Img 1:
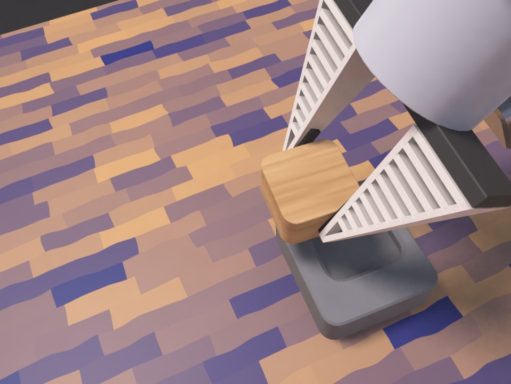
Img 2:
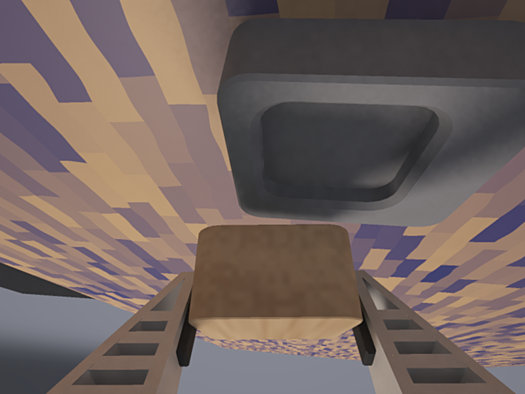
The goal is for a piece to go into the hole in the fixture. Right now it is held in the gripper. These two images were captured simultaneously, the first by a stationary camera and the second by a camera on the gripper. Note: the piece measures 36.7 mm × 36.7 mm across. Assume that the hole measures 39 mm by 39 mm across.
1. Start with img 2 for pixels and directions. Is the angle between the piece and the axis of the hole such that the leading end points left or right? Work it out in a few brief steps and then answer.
Leading end at [272, 252]
20 mm back along its center line: [273, 329]
If it were straight, that would be at [266, 329]
The difference has a component of 7.4 px right
At about 4.02 px/mm, that's 7.4 / 4.02 = 1.8 mm
Its rear end leans asin(1.8 / 20) = 5° that way, so its leading end points left
So: Left

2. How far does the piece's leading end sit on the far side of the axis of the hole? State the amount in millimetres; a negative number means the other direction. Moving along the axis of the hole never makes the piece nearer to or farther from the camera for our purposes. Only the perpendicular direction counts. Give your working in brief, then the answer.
Img 2: leading end at [272, 252], hole at [336, 168]
Img 1: leading end at [307, 202], hole at [352, 234]
Let g be the gap along the axis, d the offset away from img 2's camera, and s the offset to the right in img 2
s ≈ -16.6 mm
In img 2 it looks 22.4 mm out along the axis: 0.81 g + 0.58 d + 0.08 s = 22.4
In img 1 it looks 9.8 mm out along the axis: 0.52 g - 0.58 d - 0.63 s = 9.8
Solving: g = 17.3 mm, d = 16.7 mm
So: 16.7

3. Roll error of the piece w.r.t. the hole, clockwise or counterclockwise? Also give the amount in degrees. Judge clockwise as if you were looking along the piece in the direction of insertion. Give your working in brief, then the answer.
Across its leading end, its midline runs from [207, 253] to [337, 252]
Matched to the hole, that would run from [207, 253] to [337, 251]
So it's rolled about 1° clockwise
So: Clockwise, 1°

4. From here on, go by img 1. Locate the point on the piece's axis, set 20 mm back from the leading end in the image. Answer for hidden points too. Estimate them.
[311, 179]

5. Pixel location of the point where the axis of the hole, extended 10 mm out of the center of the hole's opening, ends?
[354, 223]

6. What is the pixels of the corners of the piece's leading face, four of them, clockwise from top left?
[257, 182], [326, 160], [359, 223], [285, 247]

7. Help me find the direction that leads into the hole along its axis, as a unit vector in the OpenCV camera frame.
[0.04, 0.58, 0.81]

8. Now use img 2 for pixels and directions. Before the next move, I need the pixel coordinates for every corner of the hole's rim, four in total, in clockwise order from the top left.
[256, 107], [455, 114], [389, 209], [263, 201]

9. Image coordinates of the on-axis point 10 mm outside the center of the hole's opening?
[338, 202]

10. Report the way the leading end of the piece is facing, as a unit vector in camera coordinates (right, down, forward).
[0.00, -0.86, 0.52]

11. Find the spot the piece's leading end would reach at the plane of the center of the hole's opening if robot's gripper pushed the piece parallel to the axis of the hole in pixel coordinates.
[276, 200]

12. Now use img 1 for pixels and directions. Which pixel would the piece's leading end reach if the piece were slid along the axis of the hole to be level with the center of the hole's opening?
[305, 221]

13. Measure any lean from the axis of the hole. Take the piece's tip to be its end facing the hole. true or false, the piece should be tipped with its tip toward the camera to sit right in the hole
true

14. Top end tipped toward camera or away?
toward

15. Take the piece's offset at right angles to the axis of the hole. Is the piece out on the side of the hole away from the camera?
Yes

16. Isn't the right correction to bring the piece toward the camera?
Yes
